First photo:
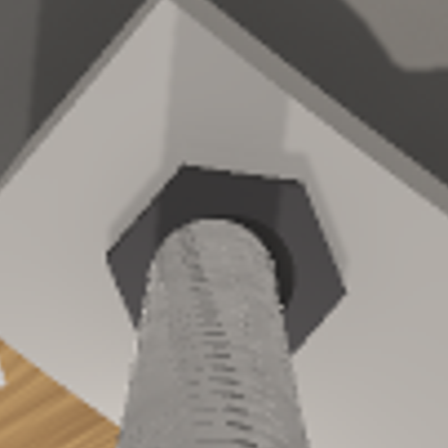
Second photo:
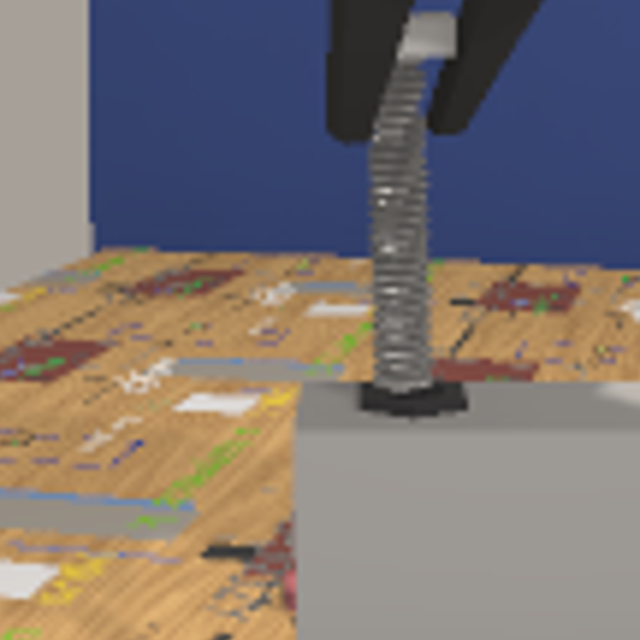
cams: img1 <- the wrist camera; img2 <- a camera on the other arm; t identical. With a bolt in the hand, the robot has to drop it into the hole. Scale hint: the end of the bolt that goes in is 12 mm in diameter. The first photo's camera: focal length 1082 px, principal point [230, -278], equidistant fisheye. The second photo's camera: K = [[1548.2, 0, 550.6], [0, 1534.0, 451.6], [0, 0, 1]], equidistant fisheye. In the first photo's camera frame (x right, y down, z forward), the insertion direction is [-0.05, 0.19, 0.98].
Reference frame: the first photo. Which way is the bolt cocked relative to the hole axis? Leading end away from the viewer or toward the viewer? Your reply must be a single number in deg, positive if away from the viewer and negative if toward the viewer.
1
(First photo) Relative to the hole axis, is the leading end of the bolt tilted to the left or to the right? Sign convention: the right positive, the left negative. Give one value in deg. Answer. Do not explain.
2
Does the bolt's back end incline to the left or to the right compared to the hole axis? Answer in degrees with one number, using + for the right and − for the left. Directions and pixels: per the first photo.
-2
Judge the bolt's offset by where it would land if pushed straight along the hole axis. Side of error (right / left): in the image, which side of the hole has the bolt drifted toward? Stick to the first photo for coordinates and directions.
Left
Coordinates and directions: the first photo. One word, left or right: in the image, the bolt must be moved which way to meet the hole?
right
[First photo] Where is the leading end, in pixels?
[212, 274]
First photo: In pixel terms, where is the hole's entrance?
[227, 278]
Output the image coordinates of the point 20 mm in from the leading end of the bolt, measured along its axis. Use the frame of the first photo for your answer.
[212, 344]
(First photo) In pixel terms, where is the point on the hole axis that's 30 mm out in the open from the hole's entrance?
[245, 402]
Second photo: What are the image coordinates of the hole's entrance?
[412, 390]
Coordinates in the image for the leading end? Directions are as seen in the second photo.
[403, 383]
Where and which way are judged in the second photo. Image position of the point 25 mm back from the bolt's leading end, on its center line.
[399, 258]
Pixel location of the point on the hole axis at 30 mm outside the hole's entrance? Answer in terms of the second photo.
[413, 239]
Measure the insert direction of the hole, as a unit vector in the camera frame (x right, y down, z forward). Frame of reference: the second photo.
[-0.03, 0.96, 0.28]
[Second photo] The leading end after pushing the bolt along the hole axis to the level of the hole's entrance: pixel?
[403, 390]
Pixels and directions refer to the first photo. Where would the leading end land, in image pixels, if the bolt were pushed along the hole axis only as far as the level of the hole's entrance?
[211, 270]
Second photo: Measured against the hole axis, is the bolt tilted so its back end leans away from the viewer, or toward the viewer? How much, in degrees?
0°
